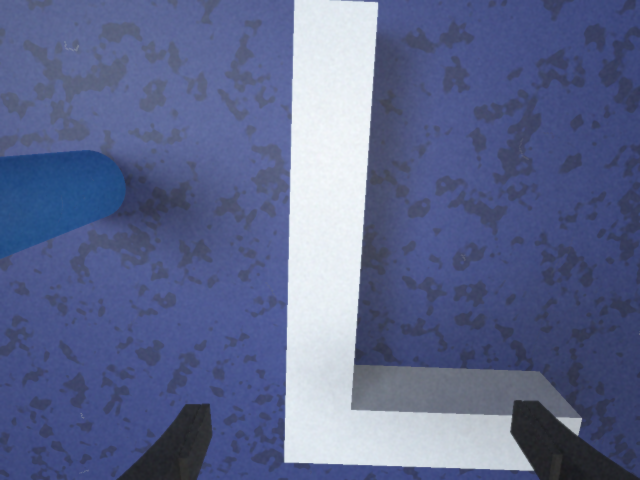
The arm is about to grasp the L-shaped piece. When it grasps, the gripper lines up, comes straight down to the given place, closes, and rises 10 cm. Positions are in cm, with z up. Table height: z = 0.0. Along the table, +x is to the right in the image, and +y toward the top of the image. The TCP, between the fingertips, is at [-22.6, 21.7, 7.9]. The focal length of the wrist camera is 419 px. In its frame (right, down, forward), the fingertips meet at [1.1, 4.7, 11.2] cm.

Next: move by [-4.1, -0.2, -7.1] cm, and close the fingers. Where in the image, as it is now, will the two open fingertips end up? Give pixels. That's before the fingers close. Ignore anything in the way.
[157, 313] and [342, 311]

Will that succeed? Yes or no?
No
